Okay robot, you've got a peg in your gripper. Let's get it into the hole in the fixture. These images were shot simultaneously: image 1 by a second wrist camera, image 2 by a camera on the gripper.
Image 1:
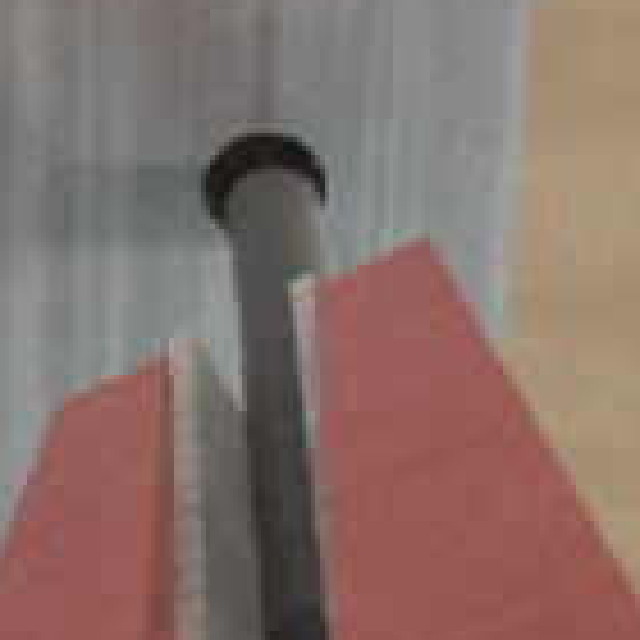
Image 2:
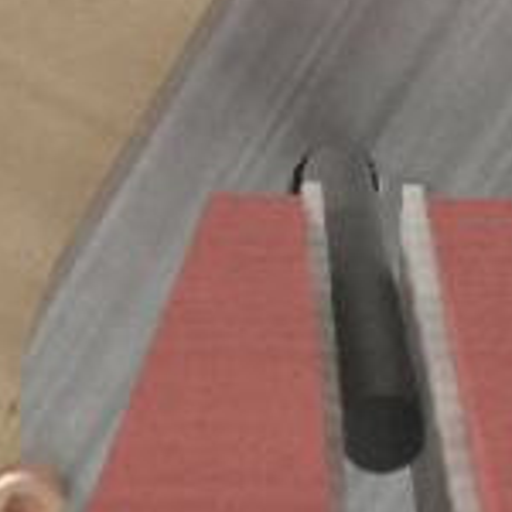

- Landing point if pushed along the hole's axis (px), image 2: (336, 174)
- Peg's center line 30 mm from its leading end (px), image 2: (379, 418)
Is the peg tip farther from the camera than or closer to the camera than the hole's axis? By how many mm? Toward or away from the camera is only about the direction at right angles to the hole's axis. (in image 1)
Farther, 1.0 mm
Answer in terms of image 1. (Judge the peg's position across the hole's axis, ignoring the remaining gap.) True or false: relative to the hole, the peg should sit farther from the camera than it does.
False
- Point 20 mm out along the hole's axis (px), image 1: (294, 420)
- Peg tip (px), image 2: (336, 176)
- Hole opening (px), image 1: (264, 188)
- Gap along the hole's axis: 0.3 mm
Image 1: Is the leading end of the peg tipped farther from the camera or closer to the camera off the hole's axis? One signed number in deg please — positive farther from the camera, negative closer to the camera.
-3
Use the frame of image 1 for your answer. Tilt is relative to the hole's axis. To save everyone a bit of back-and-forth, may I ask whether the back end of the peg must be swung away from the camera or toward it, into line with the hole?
Toward
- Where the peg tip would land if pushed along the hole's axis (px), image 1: (272, 205)
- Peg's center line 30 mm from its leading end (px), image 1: (322, 626)
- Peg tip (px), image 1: (272, 207)
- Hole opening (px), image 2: (334, 188)
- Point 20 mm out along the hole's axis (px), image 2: (351, 351)
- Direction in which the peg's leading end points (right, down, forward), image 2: [-0.02, -0.25, 0.97]
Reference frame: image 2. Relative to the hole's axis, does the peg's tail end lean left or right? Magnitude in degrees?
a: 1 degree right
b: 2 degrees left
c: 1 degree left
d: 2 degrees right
d
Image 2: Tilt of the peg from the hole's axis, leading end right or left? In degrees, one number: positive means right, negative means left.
-2
